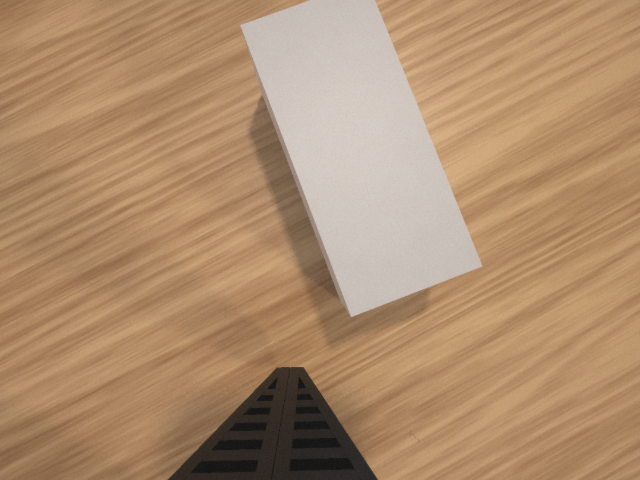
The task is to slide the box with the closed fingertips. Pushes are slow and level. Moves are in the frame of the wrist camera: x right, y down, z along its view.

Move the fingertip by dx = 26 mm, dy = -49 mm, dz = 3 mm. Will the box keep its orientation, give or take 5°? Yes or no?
No

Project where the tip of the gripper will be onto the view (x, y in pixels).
[359, 247]

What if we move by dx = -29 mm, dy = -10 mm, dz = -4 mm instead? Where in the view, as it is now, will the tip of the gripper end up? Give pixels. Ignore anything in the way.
[210, 355]

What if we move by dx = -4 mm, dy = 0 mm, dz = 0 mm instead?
[280, 379]
